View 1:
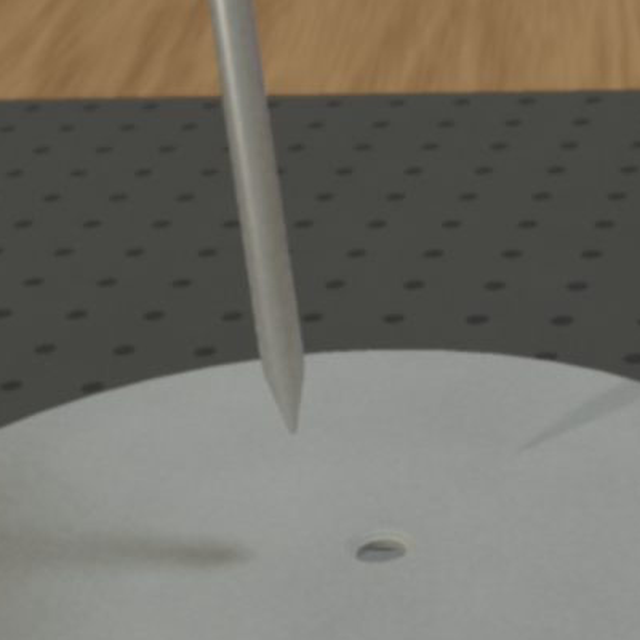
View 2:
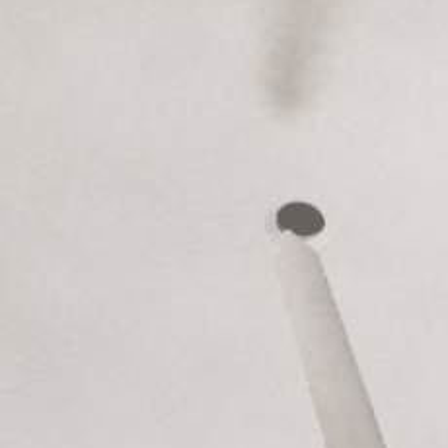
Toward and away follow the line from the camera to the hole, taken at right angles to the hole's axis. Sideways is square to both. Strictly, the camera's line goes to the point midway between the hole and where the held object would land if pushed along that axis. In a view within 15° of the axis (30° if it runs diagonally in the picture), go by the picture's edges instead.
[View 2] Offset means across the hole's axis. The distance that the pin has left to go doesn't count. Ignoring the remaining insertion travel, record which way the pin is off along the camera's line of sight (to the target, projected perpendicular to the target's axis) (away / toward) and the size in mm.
Toward, 7.3 mm

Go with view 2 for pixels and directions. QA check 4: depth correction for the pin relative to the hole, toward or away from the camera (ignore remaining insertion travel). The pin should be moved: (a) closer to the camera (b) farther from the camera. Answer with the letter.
b

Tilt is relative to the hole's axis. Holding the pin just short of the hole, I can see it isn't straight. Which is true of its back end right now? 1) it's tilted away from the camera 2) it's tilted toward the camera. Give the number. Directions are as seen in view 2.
2

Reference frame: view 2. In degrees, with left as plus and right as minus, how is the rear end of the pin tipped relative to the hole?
-16°

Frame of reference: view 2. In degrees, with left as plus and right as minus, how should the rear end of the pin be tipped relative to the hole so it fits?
+16°
